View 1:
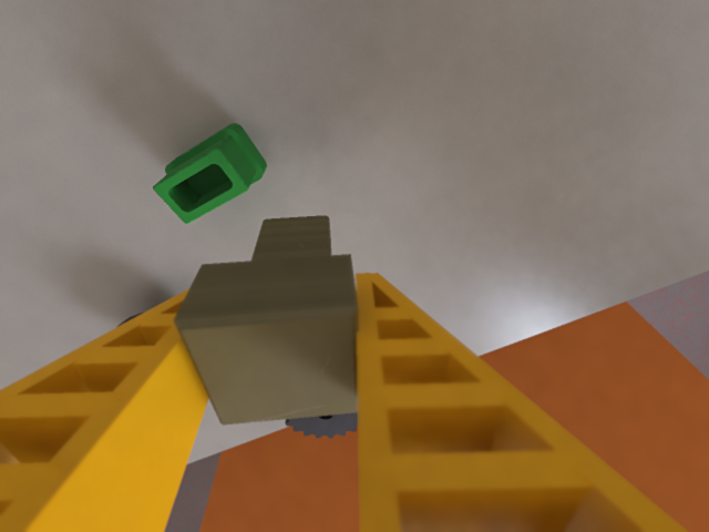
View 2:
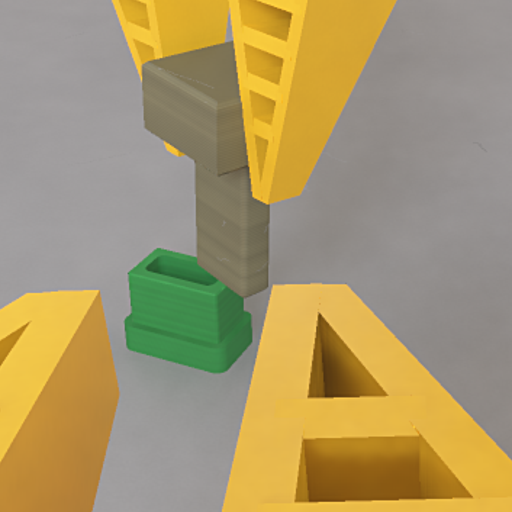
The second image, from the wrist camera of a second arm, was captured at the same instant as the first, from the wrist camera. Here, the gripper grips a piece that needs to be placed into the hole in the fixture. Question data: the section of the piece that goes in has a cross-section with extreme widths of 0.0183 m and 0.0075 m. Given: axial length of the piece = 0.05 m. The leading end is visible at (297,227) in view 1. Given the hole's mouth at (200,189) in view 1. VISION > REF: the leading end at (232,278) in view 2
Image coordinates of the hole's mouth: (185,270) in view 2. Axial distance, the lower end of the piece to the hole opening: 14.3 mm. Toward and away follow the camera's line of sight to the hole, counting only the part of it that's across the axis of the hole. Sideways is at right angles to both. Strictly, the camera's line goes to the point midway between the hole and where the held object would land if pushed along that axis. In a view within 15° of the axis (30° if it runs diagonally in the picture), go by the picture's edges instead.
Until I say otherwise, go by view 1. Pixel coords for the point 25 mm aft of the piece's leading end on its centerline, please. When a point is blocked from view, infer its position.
(291,281)
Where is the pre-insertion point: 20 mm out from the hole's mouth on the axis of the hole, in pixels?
(174,219)
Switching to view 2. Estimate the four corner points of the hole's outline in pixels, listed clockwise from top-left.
(142,269), (160,254), (228,270), (211,286)
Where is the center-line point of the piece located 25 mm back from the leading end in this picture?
(231,179)
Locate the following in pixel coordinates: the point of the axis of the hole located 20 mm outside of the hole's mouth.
(181,199)
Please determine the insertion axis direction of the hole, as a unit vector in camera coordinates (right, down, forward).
[-0.04, 0.86, 0.50]
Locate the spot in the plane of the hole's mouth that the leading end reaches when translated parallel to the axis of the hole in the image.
(234,331)
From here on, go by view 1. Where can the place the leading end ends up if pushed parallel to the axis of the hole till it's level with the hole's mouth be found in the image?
(301,205)
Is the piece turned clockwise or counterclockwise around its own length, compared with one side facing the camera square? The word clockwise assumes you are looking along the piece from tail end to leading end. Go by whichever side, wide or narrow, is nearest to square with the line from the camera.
counterclockwise
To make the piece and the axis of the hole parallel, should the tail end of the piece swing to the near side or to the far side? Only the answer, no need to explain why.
far side
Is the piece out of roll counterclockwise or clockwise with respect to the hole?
clockwise
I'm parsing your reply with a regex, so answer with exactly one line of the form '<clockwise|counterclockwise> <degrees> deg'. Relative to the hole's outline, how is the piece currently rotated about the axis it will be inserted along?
clockwise 26 deg
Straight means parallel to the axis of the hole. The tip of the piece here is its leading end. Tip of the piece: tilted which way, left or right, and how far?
2° to the left
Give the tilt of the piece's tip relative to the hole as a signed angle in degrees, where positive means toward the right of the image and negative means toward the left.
-2°
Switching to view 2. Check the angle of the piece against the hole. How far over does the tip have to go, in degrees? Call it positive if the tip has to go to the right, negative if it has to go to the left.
+2°
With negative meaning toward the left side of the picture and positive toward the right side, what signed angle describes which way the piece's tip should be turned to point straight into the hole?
+2°
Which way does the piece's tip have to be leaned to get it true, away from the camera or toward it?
Toward
